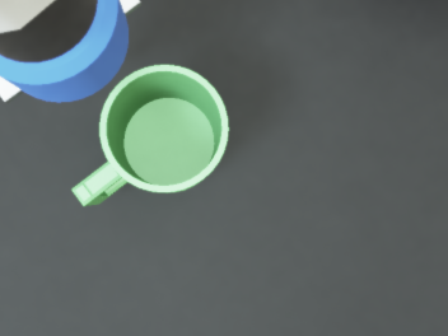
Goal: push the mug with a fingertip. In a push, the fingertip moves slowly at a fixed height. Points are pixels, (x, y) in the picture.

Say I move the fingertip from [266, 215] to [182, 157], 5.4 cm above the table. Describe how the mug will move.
It slides along with almost no turn.
